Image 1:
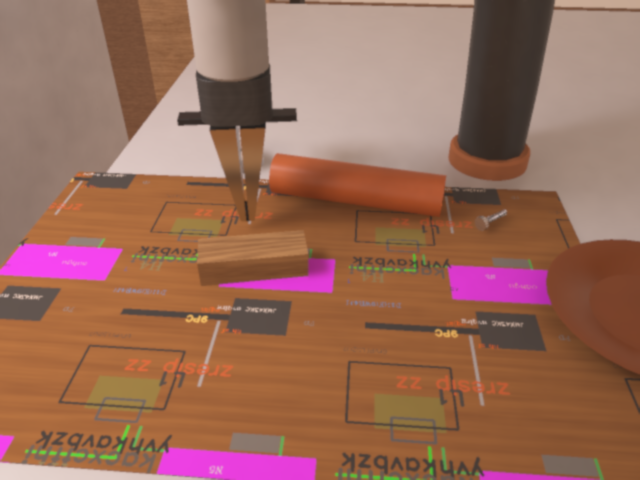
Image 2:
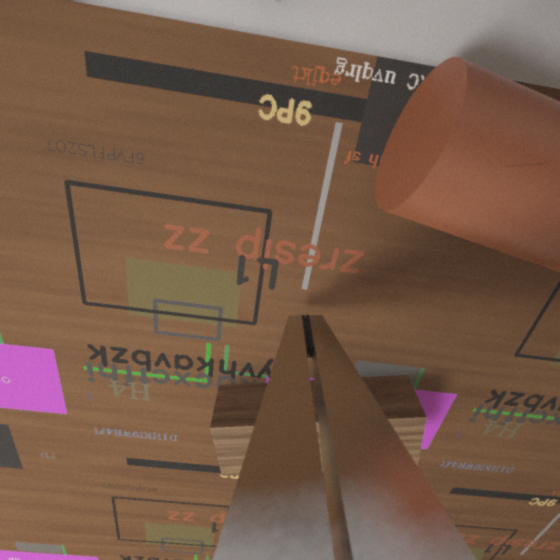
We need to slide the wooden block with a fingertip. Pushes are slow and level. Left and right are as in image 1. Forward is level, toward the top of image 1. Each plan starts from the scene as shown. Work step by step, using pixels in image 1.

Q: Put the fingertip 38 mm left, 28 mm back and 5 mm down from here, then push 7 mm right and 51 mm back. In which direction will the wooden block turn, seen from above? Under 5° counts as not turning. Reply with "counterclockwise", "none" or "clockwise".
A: Center of mass: (253, 257)
Path: (204, 242) to (203, 278)
Looking along the push, its line passes 44 mm right of the center of mass.
Pushing on the right turns it counterclockwise.
Answer: counterclockwise

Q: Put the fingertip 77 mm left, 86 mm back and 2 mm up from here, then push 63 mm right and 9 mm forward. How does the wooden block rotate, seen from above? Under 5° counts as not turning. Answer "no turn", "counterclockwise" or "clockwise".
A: Center of mass: (253, 257)
Path: (146, 277) to (222, 270)
Looking along the push, its line passes 13 mm right of the center of mass.
Pushing on the right turns it counterclockwise.
Answer: counterclockwise

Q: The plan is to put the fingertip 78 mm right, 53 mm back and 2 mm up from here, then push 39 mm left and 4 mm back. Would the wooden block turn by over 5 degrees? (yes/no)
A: Center of mass: (253, 257)
Path: (328, 252) to (284, 255)
The line of the push goes through the center of mass.
That leaves almost no lever to turn it.
Answer: no

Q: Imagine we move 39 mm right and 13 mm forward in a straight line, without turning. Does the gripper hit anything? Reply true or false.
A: Path of the gripper's tip: (248, 220) to (288, 212)
Height above the table: 10 mm to 10 mm
Nothing is in the way.
Answer: false

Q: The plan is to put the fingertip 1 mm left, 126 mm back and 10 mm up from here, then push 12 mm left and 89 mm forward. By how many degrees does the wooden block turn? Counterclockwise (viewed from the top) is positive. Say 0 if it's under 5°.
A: Center of mass: (253, 257)
Path: (229, 303) to (228, 235)
Looking along the push, its line passes 21 mm left of the center of mass.
Pushing on the left turns it clockwise.
Answer: -47

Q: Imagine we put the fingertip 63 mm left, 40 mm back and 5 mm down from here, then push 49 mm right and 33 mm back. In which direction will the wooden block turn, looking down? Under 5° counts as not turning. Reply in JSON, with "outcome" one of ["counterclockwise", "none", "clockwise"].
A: Center of mass: (253, 257)
Path: (175, 249) to (224, 273)
Looking along the push, its line passes 24 mm right of the center of mass.
Pushing on the right turns it counterclockwise.
Answer: {"outcome": "counterclockwise"}
